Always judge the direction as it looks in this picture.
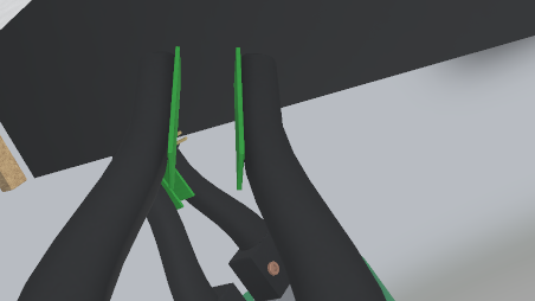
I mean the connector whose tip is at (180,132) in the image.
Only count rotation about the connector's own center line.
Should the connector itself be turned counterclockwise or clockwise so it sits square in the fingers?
clockwise

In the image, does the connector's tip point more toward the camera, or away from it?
toward

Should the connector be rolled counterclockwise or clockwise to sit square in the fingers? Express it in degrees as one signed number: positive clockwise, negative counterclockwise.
14
